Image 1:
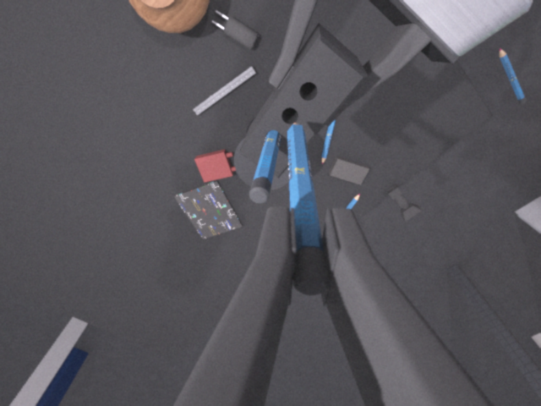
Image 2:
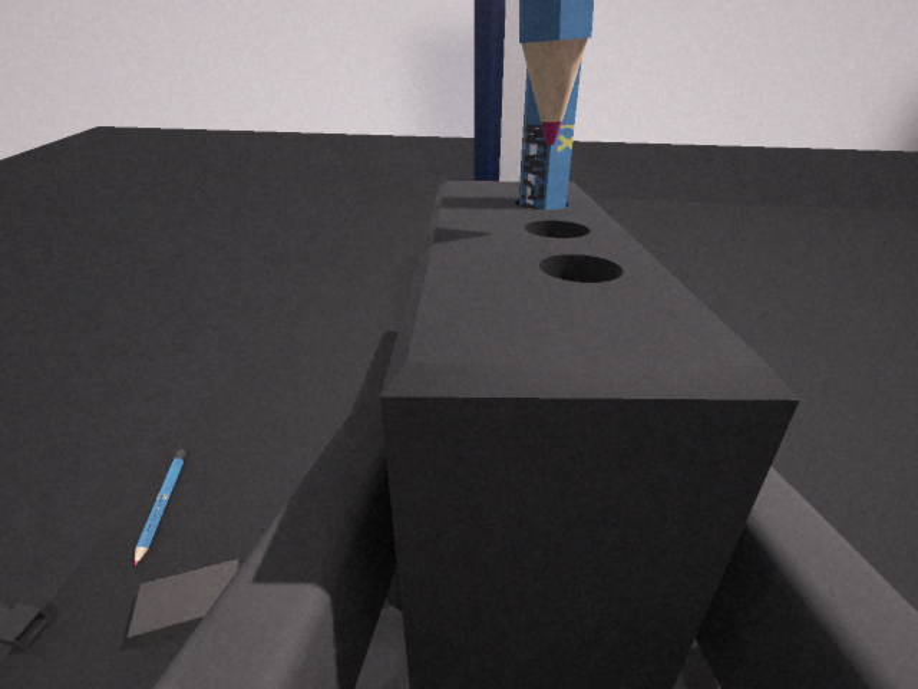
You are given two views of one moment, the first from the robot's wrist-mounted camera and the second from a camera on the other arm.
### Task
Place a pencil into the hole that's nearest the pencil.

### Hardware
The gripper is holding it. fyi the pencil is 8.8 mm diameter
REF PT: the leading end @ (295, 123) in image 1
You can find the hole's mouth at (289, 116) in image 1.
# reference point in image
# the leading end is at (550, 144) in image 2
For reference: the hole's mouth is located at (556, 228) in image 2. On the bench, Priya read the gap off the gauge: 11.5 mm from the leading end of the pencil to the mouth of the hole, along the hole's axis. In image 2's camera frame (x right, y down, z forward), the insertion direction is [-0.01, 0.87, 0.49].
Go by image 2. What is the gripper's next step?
Swing the pencil's back end 3° to the right and 4° away from the viewer, pivoting on its leading end. Shift the pencil 1.9 mm to the right and 3.1 mm away from the viewer. Then push it straight in.
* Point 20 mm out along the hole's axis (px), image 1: (287, 131)
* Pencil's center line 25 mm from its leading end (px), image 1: (297, 145)
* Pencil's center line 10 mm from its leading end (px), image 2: (553, 52)
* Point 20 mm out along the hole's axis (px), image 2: (573, 68)
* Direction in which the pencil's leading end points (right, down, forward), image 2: [0.06, 0.84, 0.54]
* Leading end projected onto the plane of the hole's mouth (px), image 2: (542, 233)
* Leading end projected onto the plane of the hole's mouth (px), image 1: (296, 114)
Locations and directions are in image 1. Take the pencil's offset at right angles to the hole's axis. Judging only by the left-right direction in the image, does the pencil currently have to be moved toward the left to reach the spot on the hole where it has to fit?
Yes
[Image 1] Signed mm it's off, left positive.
-3.4 mm
